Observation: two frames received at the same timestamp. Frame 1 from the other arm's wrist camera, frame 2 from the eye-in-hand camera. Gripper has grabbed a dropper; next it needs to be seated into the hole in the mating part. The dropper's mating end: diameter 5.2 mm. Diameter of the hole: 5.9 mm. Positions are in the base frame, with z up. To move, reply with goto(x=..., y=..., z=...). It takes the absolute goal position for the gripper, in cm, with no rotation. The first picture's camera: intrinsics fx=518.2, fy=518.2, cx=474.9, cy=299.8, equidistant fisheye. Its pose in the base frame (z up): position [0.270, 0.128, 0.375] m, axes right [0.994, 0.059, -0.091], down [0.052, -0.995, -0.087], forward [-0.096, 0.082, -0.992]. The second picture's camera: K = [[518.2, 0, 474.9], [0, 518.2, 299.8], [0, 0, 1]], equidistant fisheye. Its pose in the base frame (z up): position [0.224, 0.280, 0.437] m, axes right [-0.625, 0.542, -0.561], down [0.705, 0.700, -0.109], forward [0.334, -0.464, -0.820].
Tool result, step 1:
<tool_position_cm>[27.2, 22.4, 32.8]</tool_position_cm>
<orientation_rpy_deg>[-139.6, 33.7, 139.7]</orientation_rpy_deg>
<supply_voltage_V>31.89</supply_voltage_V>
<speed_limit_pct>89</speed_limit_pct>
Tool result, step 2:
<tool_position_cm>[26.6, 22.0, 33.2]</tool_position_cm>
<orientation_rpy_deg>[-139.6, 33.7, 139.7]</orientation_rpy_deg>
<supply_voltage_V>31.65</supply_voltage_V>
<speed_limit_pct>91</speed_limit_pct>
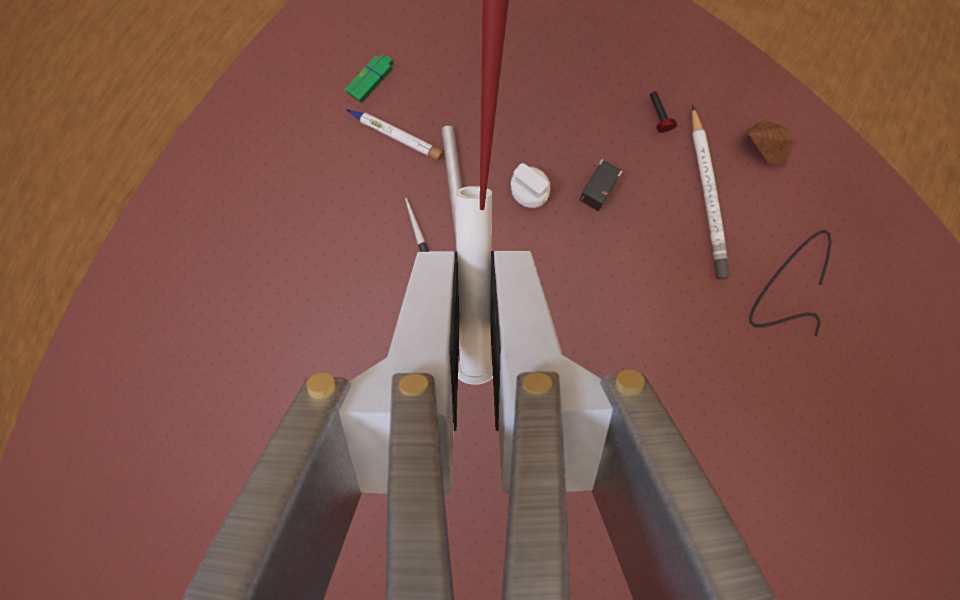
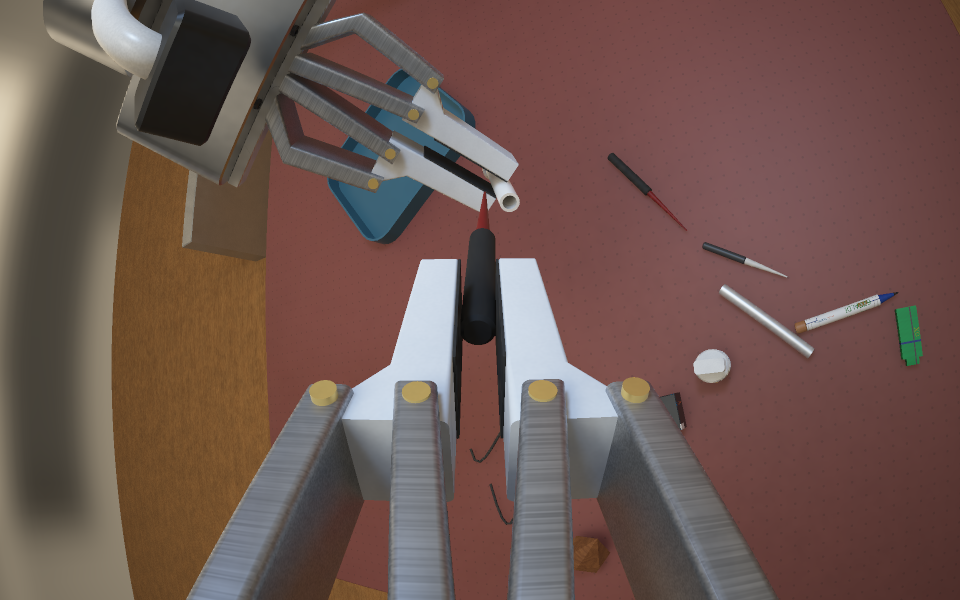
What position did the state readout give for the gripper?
[26.6, 22.0, 33.2]
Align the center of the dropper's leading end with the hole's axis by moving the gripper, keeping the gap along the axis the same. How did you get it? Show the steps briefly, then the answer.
Now at [26.6, 22.0, 33.2]
Move by [-0.3, 0.7, -0.9]
x: 26.6 - 0.3 = 26.3
y: 22.0 + 0.7 = 22.7
z: 33.2 - 0.9 = 32.3
Final answer: goto(x=26.3, y=22.7, z=32.3)
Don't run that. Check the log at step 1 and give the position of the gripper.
[27.2, 22.4, 32.8]
